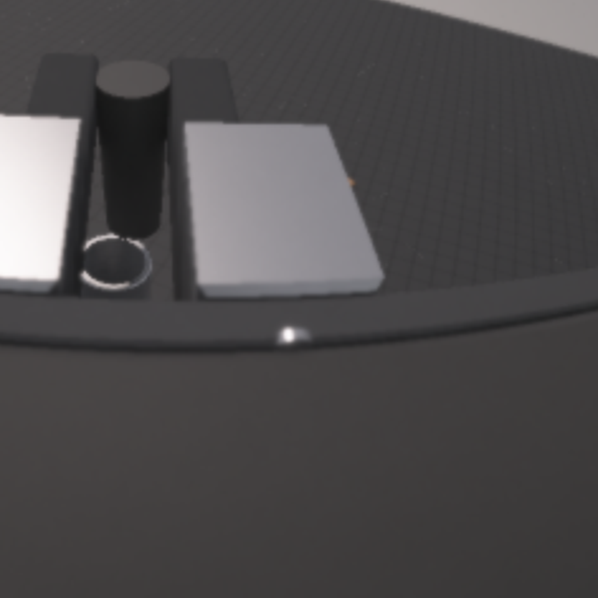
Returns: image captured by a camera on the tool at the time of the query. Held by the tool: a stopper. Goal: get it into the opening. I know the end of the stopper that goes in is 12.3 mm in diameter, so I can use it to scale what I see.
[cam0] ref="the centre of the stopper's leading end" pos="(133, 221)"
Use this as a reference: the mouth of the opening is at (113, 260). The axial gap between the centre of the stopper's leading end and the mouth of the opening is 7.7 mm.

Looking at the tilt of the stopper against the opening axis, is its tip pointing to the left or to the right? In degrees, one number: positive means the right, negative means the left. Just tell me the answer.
2
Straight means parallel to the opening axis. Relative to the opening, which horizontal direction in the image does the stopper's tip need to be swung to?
Left
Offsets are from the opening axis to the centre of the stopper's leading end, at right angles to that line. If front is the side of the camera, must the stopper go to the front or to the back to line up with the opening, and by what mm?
To the front, 4 mm.
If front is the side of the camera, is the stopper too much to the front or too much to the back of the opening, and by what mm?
Too much to the back, 4 mm.
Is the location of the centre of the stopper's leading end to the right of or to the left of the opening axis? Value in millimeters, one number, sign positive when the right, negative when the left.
4
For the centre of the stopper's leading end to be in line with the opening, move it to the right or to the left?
Left
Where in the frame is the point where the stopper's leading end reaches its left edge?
(106, 221)
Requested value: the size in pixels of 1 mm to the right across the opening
4.8
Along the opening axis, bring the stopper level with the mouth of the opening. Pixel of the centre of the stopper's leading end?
(132, 247)
